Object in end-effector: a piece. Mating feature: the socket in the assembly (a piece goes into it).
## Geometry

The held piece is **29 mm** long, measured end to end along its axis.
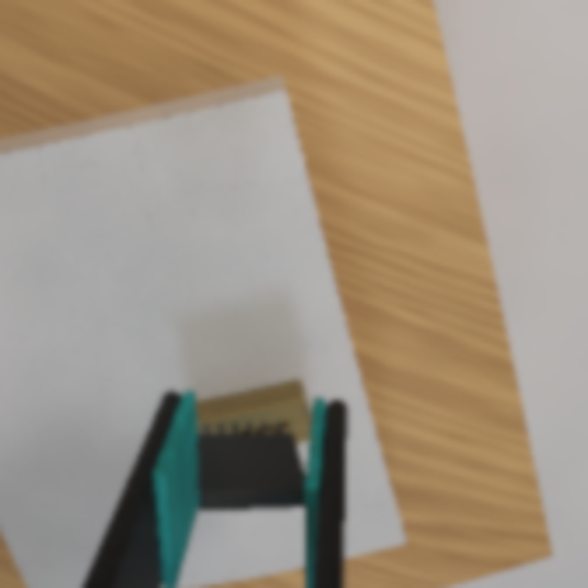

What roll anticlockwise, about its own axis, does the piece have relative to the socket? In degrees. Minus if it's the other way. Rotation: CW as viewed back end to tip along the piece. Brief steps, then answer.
Across its tip, its midline runs from (204, 425) to (280, 423)
Matched to the socket, that would run from (205, 433) to (278, 415)
So it's rolled about 14° clockwise
Final answer: -14

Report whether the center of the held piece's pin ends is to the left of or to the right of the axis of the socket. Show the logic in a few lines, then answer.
Tip at (242, 424), socket at (251, 432)
Gap along the axis ≈ 7.4 mm
Pushed straight in, it lands at (242, 405)
Its miss has a component of 9.3 px to the left
Scale that way ≈ 5.44 px/mm
Offset = 9.3 / 5.44 = 1.7 mm
Final answer: Left

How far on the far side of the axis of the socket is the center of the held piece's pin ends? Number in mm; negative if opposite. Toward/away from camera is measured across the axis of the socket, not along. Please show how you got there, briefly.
Tip at (242, 424), socket at (251, 432)
Gap along the axis ≈ 7.4 mm
Pushed straight in, it lands at (242, 405)
Its miss has a component of 27.0 px nearer to the camera
Scale that way ≈ 4.56 px/mm
Offset = 27.0 / 4.56 = 5.9 mm
Final answer: -5.9

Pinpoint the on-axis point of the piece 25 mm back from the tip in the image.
(252, 488)

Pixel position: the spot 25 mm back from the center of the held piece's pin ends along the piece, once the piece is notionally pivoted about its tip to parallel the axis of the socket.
(241, 500)
